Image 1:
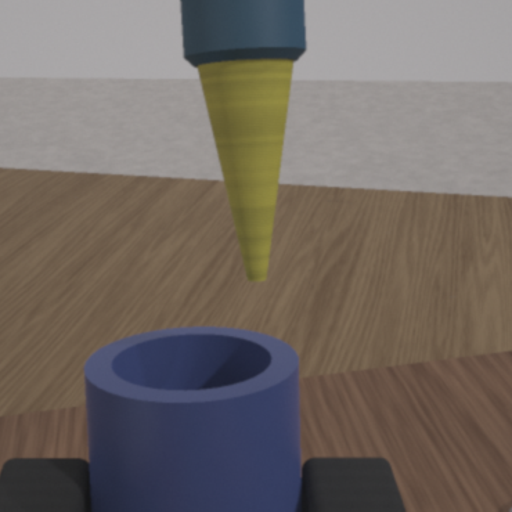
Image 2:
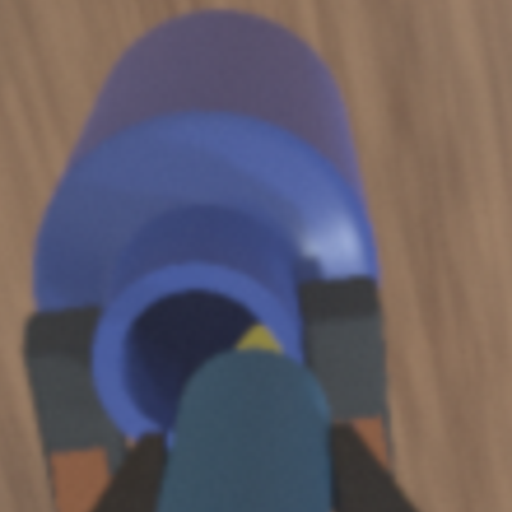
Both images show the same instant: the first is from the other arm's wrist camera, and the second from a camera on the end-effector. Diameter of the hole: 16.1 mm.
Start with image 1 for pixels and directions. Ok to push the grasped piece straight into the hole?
No. Shift the grasped piece 7.0 mm left and 4.7 mm to the near side. Then slide it straight in.
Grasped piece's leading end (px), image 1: (256, 279)
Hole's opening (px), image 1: (191, 359)
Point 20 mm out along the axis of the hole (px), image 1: (184, 161)
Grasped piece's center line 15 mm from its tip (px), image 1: (249, 138)
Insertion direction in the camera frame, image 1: [0.03, 0.99, 0.11]
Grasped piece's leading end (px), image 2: (261, 335)
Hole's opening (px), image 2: (197, 364)
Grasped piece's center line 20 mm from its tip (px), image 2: (254, 404)
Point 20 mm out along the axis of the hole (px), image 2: (189, 437)
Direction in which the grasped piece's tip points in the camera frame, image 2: [0.02, -0.32, 0.95]
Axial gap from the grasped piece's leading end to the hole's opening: 6.8 mm
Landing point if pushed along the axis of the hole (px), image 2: (261, 314)
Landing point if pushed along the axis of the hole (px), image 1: (258, 341)
